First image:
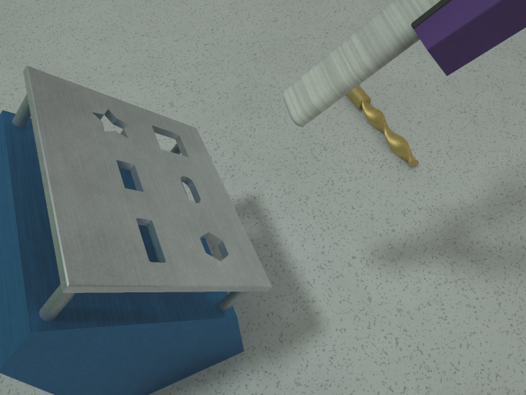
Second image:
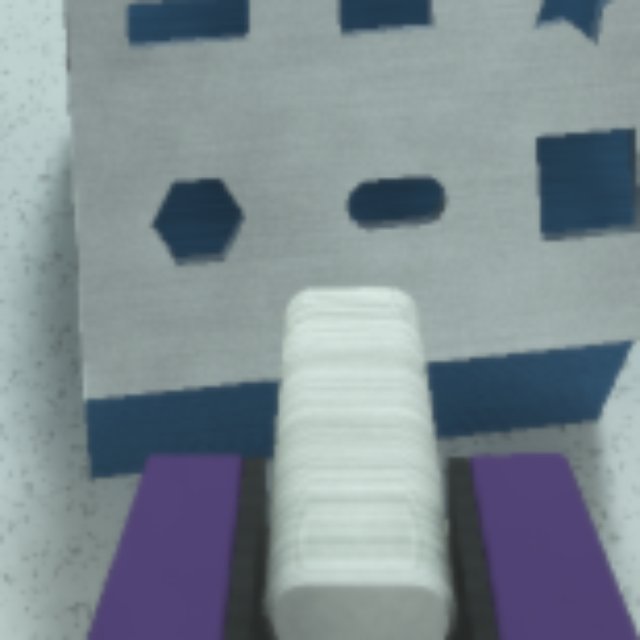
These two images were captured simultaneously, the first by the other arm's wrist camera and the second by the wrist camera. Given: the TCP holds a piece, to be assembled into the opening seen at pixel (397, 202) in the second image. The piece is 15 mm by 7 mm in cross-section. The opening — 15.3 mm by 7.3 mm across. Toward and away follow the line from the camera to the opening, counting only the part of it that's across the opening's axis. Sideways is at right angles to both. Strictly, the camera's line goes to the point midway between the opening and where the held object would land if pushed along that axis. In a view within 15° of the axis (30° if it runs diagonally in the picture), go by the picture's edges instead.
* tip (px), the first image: [291, 110]
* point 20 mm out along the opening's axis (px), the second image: [427, 247]

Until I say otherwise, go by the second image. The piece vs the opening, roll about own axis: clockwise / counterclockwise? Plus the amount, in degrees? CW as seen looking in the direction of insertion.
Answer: clockwise, 2°
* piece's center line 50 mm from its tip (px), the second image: [359, 581]
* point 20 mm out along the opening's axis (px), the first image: [218, 157]
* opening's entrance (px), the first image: [190, 189]
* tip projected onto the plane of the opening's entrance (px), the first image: [190, 219]
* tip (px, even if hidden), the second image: [352, 316]

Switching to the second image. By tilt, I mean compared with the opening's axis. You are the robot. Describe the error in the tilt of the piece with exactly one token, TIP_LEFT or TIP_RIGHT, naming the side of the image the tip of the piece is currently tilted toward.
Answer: TIP_RIGHT

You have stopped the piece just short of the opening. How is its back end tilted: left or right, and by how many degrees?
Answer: Left, 9°

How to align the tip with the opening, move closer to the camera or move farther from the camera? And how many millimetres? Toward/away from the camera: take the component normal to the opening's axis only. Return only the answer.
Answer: farther, 14 mm

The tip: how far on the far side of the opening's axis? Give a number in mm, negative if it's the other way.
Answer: -14
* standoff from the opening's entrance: 59 mm
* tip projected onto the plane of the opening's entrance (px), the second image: [279, 165]
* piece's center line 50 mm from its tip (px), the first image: [427, 2]
